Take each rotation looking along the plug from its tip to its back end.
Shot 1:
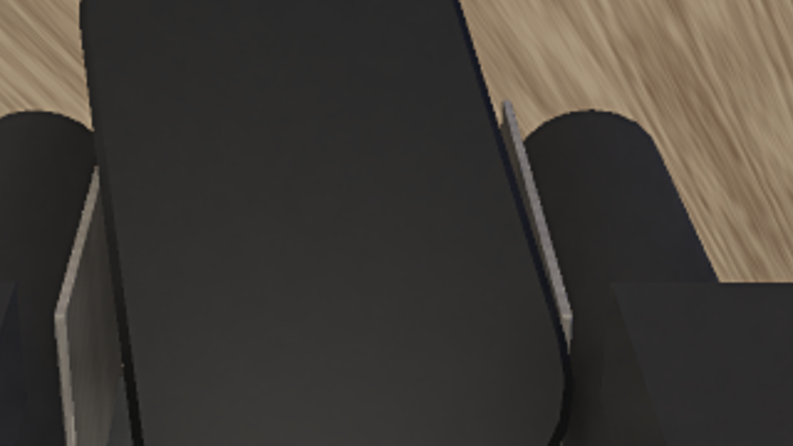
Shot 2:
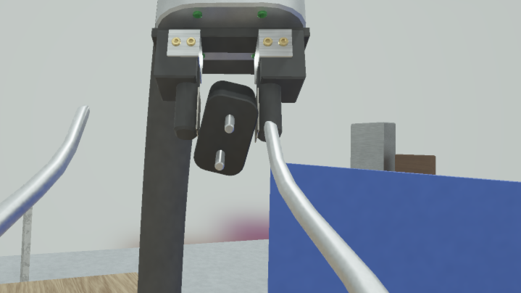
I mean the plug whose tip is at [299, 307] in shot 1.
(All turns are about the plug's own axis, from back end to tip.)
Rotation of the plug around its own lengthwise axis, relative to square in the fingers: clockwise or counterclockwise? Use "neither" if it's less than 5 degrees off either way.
Clockwise

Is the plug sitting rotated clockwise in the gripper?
Yes
